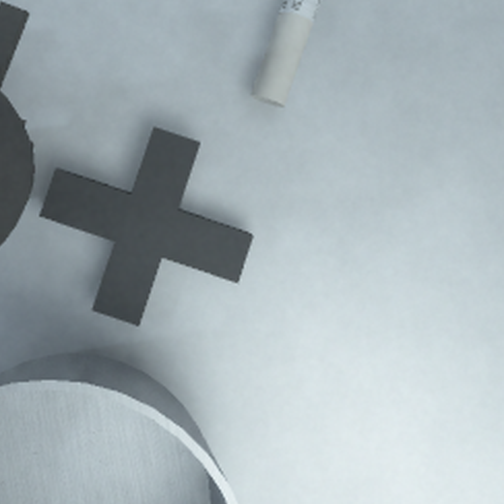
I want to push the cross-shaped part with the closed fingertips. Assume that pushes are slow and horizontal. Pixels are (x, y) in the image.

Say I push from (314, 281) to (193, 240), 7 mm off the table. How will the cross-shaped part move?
It slides along with almost no turn.
